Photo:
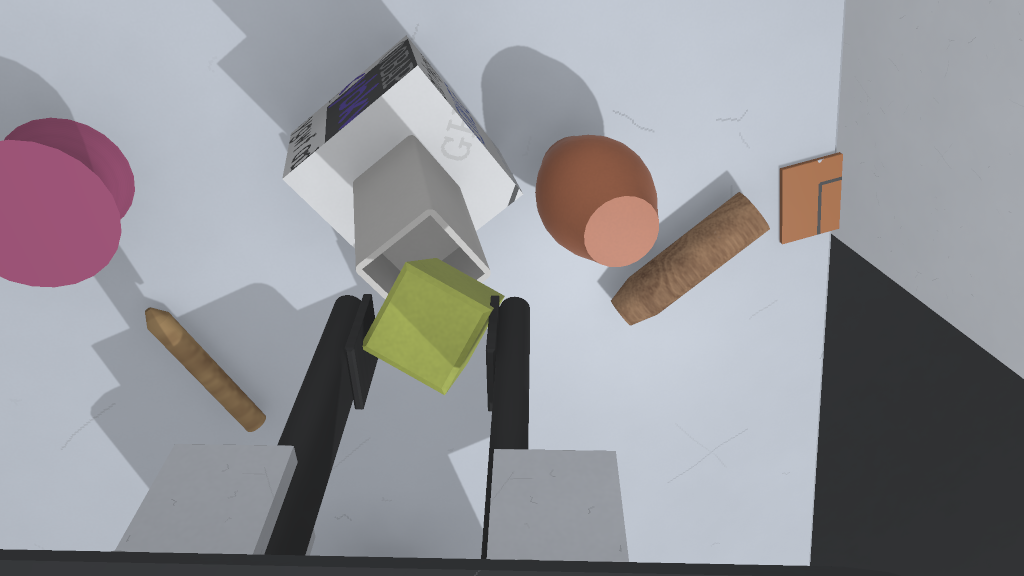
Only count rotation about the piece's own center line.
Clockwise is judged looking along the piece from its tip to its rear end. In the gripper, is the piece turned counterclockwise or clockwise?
Counterclockwise
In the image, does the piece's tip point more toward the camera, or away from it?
Away
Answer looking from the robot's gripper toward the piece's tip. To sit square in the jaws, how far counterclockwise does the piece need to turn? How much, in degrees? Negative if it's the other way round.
28.6
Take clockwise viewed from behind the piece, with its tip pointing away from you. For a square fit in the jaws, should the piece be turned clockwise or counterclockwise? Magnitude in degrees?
Counterclockwise, 28.6°
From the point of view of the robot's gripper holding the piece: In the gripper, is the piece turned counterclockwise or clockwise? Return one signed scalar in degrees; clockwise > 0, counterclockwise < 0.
28.6
